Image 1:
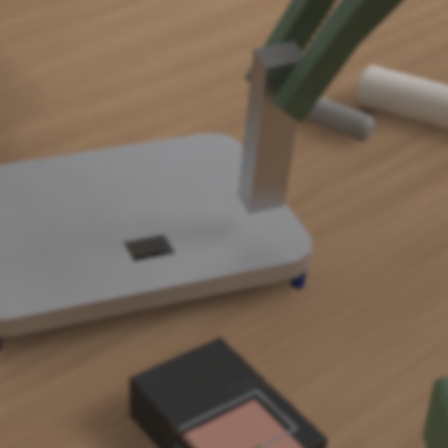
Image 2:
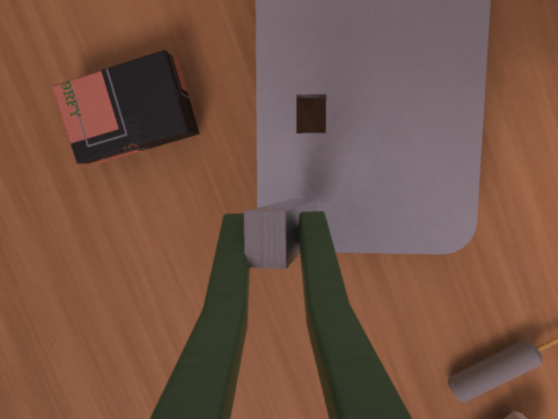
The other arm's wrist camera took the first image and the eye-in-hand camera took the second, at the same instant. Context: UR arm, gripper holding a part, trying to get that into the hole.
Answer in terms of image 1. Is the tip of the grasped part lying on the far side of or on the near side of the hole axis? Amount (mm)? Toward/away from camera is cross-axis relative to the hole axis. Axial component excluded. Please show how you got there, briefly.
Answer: Lower end at (260, 200), hole at (149, 247)
Gap along the axis ≈ 12.0 mm
Pushed straight in, it lands at (257, 231)
Its miss has a component of 22.6 px to the far side
Scale that way ≈ 1.81 px/mm
Offset = 22.6 / 1.81 = 12.5 mm
Answer: 12.5 mm to the far side
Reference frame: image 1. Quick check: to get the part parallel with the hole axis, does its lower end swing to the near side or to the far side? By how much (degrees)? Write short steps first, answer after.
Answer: If it were straight, the part would be seen about 56° from end-on
It's seen about 48° from end-on
Its upper end leans 56 - 48 = 8° to the near side, so its lower end points to the far side
Answer: 8° to the near side
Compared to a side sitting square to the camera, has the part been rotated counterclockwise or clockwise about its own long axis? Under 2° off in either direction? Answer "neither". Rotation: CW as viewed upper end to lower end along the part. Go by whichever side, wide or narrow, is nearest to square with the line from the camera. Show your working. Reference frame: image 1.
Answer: Across its lower end, its midline runs from (243, 204) to (278, 196)
Square to the camera, that would run from (241, 198) to (280, 203)
So it's rolled about 29° counterclockwise
Answer: counterclockwise
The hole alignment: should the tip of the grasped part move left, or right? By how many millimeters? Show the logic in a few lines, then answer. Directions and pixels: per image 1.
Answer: Lower end at (260, 200), hole at (149, 247)
Gap along the axis ≈ 12.0 mm
Pushed straight in, it lands at (257, 231)
Its miss has a component of 107.5 px right
Scale that way ≈ 3.04 px/mm
Offset = 107.5 / 3.04 = 35.4 mm
Answer: 35.4 mm left
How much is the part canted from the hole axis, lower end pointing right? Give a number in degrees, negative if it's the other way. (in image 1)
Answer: -1
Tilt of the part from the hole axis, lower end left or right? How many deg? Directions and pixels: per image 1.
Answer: 1° left
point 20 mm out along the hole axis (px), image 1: (149, 195)
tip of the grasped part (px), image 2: (304, 216)
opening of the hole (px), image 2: (311, 113)
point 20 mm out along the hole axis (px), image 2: (310, 106)
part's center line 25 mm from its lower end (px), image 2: (290, 224)
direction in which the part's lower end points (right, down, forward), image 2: [0.23, -0.08, 0.97]
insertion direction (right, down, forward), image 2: [0.09, -0.12, 0.99]
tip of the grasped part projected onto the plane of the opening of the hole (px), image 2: (305, 212)
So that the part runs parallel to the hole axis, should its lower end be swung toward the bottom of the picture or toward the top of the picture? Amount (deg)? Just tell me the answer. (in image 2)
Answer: 2° up
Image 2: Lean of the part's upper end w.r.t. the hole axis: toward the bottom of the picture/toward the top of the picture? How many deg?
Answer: 2° up
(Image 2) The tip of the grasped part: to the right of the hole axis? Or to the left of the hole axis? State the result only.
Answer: left
